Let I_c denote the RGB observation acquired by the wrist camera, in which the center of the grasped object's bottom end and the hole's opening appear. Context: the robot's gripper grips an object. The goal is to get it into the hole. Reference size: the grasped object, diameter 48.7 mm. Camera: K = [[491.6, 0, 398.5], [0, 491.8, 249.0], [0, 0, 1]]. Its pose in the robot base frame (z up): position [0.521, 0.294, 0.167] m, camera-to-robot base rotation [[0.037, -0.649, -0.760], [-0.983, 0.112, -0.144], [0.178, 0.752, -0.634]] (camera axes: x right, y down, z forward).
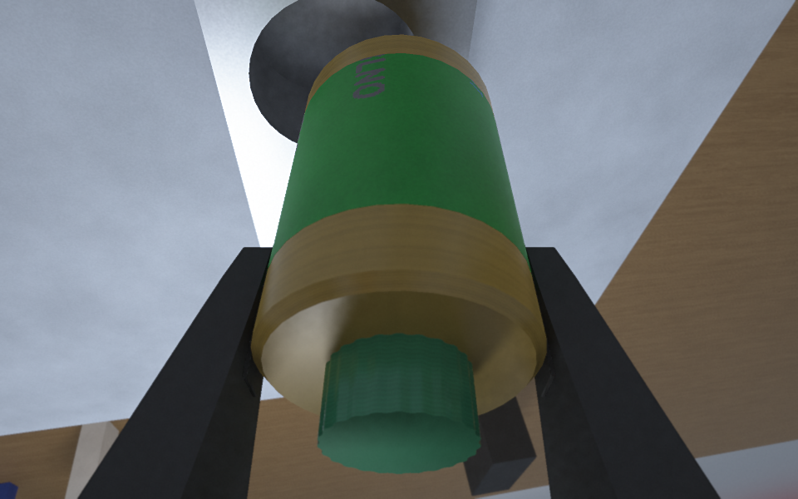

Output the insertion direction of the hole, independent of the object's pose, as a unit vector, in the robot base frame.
[0.00, 0.00, -1.00]
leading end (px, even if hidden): (398, 122)
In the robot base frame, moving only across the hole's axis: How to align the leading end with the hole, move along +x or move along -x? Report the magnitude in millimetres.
+x, 1 mm
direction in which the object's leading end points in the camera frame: [0.00, -0.74, 0.67]
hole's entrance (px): (338, 82)
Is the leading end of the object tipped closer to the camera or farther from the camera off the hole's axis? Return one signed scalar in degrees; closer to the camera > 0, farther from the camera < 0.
-3.9
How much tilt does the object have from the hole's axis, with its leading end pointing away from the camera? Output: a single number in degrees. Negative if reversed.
3.9
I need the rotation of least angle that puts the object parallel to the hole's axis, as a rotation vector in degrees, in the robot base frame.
[10, -2, 0]
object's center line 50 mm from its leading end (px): (398, 264)
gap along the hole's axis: 21 mm
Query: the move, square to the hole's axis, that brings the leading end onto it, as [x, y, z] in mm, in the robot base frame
[0.6, 13.9, 0.0]
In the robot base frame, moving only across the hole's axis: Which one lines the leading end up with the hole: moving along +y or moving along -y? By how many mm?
+y, 14 mm
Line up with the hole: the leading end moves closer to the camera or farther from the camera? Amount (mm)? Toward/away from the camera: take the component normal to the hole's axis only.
closer, 3 mm
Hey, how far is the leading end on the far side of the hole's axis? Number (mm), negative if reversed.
3
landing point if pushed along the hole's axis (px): (386, 81)
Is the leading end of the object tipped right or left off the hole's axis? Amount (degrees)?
right, 9.8°
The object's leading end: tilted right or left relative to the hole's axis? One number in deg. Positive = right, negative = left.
9.8
